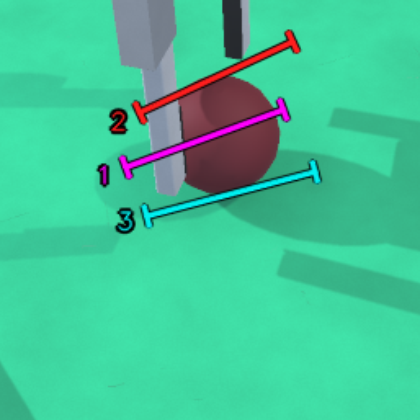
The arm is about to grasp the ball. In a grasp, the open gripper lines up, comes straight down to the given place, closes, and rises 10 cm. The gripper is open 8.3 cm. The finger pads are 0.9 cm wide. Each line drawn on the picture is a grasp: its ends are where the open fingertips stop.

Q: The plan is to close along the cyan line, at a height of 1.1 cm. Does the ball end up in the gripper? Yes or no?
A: No
